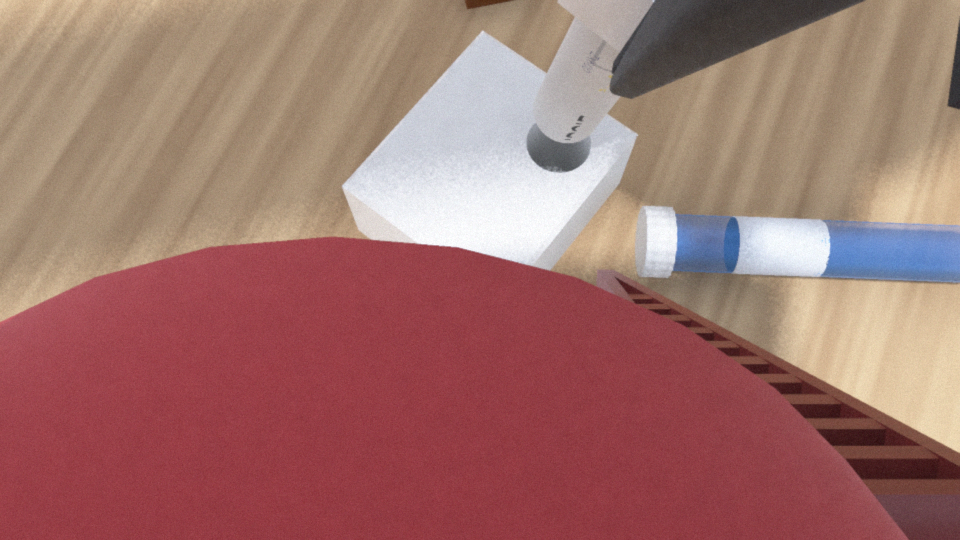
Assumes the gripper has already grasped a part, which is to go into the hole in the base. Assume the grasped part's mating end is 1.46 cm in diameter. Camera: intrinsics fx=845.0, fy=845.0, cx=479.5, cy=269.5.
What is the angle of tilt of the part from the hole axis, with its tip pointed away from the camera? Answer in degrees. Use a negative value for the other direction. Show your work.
Tip at (566, 110)
30 mm back along its center line: (601, 54)
If it were straight, that would be at (582, 28)
The difference has a component of 20.3 px towards the camera
At about 4.78 px/mm, that's 20.3 / 4.78 = 4.2 mm
Its upper end leans asin(4.2 / 30) = 8° that way, so its tip points away from the camera
So: +8

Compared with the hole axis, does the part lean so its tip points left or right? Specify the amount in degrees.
Left, 8°

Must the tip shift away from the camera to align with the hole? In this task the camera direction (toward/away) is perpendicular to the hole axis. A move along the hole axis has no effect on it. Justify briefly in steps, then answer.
Tip at (566, 110), hole at (558, 143)
Gap along the axis ≈ 13.2 mm
Pushed straight in, it lands at (560, 138)
Its miss has a component of 4.8 px away from the camera
Scale that way ≈ 3.93 px/mm
Offset = 4.8 / 3.93 = 1.2 mm
So: No
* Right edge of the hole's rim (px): (590, 148)
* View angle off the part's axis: 23°
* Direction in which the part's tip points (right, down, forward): [-0.11, 0.15, 0.98]
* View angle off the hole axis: 27°
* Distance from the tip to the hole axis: 1.2 mm
